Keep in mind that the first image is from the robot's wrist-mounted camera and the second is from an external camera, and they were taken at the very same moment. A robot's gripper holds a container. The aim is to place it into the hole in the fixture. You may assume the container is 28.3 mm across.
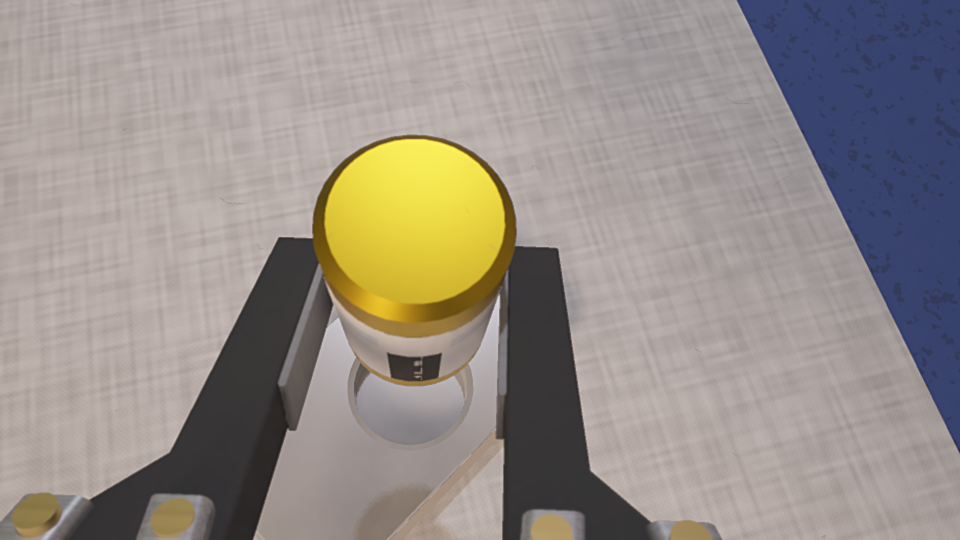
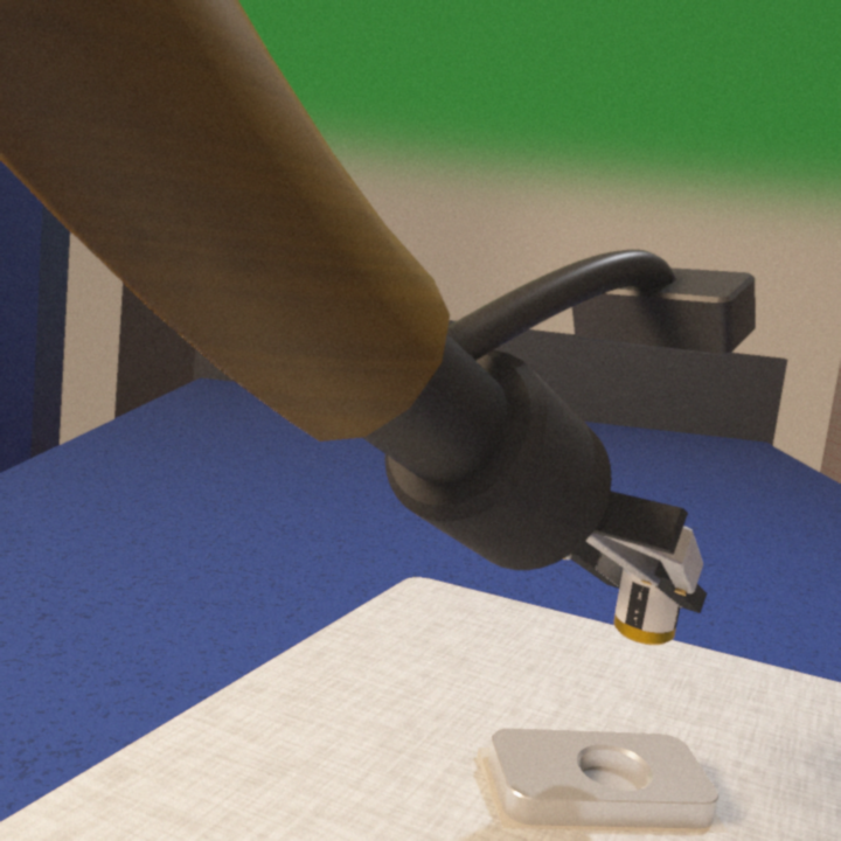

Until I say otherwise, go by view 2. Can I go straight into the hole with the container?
Yes. It's lined up and straight, so push it straight in.
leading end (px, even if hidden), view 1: [415, 318]
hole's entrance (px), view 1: [410, 386]
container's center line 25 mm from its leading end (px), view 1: [415, 278]
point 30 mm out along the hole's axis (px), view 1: [410, 364]
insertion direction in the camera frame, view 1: [-0.10, 0.33, 0.94]
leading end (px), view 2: [643, 632]
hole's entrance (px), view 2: [614, 766]
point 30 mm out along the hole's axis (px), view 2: [625, 712]
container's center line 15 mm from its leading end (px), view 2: [648, 603]
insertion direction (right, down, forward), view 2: [-0.12, 0.96, 0.25]
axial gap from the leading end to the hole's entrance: 72.1 mm
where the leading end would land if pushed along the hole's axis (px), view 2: [616, 767]
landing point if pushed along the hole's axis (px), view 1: [414, 384]
